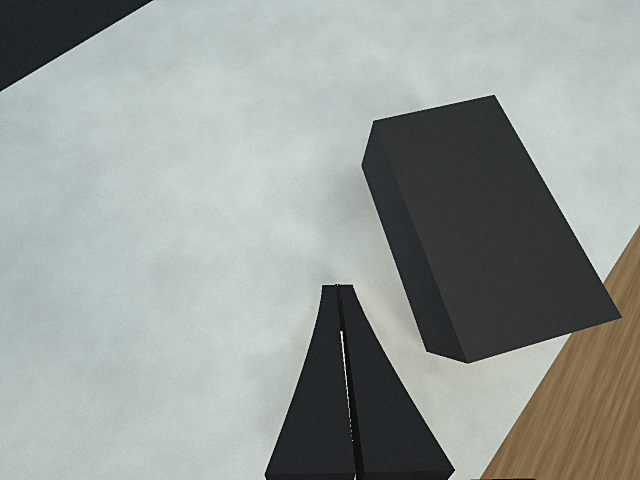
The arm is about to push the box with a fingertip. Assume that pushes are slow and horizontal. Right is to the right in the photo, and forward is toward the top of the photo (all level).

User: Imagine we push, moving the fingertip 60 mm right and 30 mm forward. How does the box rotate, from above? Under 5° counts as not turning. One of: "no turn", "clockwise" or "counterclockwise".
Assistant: no turn

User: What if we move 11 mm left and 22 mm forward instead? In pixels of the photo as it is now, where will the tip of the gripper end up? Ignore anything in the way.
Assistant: (316, 249)
